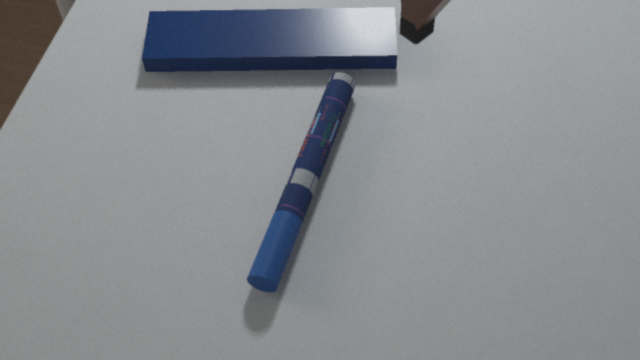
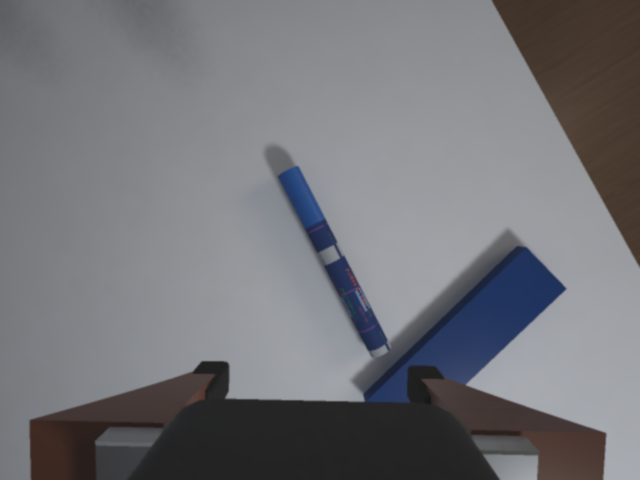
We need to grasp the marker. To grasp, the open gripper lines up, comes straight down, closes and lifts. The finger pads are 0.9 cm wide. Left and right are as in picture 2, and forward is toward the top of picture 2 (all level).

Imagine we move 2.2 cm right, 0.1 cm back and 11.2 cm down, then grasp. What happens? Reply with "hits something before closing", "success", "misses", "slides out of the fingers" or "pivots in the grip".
misses

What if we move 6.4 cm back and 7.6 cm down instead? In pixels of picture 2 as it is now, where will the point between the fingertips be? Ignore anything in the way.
(319, 430)

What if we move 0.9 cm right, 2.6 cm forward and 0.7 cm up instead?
(345, 310)

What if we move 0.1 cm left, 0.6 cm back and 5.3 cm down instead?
(317, 344)

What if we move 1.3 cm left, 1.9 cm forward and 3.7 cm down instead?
(289, 302)
